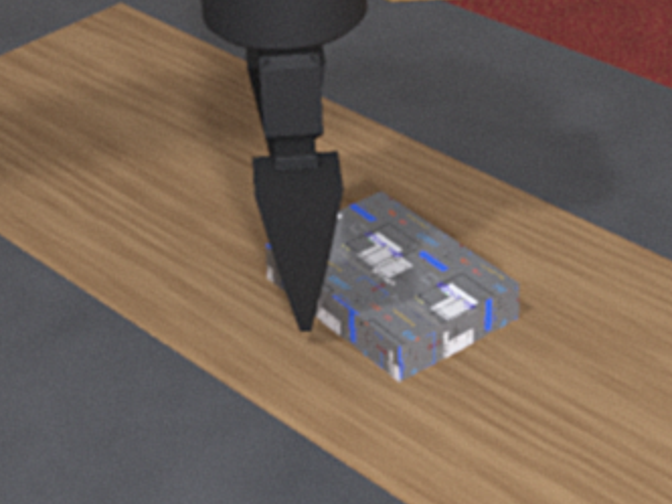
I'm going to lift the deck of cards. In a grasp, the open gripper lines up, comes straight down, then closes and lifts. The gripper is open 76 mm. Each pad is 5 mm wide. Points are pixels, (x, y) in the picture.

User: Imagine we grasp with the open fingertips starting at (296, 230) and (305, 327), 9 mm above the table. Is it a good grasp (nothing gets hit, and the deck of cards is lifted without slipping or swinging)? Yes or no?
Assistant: No
